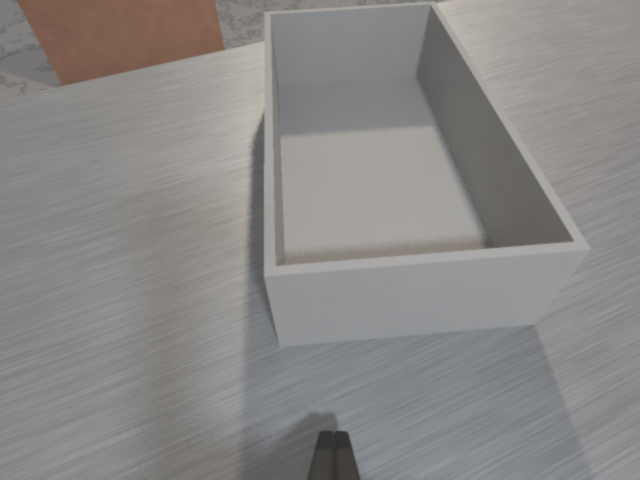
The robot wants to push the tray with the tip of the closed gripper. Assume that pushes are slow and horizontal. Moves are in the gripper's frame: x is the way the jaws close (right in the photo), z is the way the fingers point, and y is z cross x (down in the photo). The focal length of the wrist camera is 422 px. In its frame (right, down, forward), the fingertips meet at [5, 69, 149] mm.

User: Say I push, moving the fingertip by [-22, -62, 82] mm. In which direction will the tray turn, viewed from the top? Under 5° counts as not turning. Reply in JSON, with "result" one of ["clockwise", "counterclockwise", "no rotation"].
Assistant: {"result": "clockwise"}

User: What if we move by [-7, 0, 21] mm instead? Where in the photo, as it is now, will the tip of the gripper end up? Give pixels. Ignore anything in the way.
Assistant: [317, 400]
